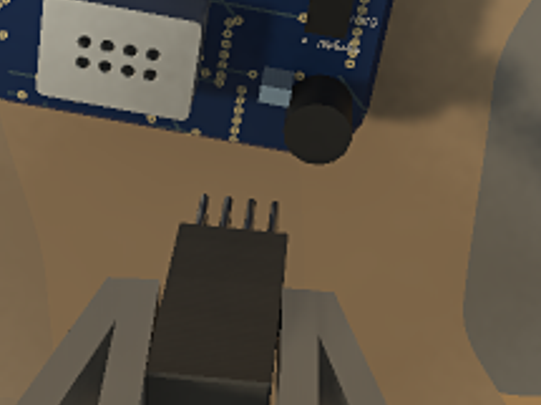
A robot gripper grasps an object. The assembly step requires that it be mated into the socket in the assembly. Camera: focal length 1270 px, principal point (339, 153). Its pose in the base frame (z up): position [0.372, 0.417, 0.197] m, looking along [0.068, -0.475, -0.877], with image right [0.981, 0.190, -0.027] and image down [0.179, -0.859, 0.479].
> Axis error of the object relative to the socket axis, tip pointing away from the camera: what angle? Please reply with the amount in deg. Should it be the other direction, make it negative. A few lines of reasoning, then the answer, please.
If it were straight, the object would be seen about 32° from end-on
It's seen about 37° from end-on
Its tail end leans 37 - 32 = 5° away from the camera, so its tip points towards the camera
=> -5

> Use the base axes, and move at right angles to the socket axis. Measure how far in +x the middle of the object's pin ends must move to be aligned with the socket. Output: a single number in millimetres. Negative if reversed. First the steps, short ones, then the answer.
Move right ≈ -17.4 mm, along [0.99, -0.12, 0.00]
Move away from the camera ≈ -7.8 mm, along [-0.12, -0.99, 0.00]
x: -17.4 × 0.99 + -7.8 × -0.12 = -16.3 mm
=> -16.3

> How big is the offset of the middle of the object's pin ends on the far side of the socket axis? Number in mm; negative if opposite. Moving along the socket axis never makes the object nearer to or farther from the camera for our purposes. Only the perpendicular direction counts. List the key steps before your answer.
Tip at (239, 210), socket at (117, 59)
Gap along the axis ≈ 11.1 mm
Pushed straight in, it lands at (248, 161)
Its miss has a component of 60.5 px away from the camera
Scale that way ≈ 7.77 px/mm
Offset = 60.5 / 7.77 = 7.8 mm
=> 7.8

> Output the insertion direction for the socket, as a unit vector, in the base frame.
[0.00, 0.00, -1.00]

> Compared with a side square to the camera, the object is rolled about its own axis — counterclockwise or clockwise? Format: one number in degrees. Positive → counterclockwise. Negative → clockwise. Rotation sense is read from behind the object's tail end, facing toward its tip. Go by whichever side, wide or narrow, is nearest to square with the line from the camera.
5

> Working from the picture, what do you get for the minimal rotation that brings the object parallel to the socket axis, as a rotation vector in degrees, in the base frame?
[-5, 0, 0]

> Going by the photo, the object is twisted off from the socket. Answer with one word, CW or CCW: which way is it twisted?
CCW

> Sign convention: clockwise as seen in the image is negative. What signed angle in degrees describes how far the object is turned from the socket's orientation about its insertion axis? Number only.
5

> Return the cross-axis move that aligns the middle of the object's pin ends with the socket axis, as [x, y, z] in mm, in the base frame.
[-16.3, 9.9, 0.0]
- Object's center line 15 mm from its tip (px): (224, 300)
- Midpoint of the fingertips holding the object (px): (219, 311)
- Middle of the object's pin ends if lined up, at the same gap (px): (98, 103)
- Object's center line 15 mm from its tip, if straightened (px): (224, 290)
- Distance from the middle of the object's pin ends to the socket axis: 19.1 mm
